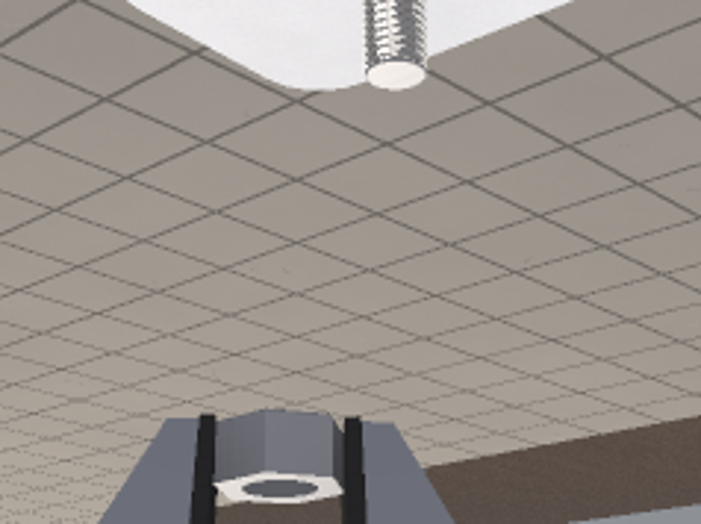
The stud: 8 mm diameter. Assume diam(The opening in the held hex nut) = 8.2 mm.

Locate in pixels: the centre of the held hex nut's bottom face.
(279, 426)

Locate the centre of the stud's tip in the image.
(396, 75)

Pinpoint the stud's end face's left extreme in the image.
(365, 75)

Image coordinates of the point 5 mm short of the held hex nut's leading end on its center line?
(280, 472)

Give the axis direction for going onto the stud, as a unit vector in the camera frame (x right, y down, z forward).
[0.02, -0.90, 0.43]

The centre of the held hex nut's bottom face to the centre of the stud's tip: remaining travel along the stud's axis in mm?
45 mm

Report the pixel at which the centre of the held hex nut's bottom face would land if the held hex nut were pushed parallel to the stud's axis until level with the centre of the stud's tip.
(286, 66)

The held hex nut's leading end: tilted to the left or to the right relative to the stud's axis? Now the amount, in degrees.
1° left

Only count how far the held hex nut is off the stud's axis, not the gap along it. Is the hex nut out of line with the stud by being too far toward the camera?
Yes
